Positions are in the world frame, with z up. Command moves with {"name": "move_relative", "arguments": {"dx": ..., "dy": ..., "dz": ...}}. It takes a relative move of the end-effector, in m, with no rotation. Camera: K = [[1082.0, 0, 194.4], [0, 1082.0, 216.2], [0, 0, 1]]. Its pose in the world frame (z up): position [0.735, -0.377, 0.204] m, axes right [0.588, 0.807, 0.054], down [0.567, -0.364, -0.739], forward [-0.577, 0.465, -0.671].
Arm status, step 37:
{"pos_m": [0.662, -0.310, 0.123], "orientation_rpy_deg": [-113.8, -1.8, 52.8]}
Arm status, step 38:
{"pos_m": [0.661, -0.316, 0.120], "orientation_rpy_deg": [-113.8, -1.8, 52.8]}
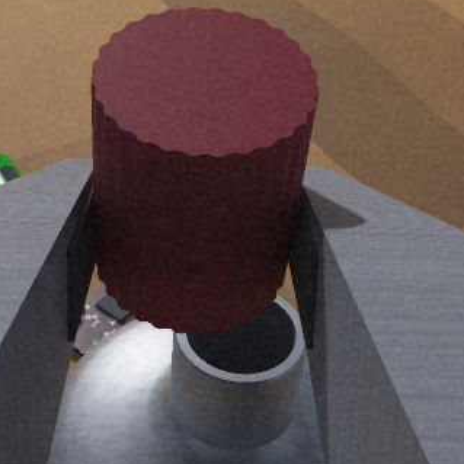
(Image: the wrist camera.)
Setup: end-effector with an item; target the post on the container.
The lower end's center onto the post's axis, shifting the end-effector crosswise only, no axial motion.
{"name": "move_relative", "arguments": {"dx": 0.004, "dy": 0.006, "dz": 0.000}}
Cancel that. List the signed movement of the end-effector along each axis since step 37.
[-0.001, -0.006, -0.003]
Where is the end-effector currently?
[0.661, -0.316, 0.120]
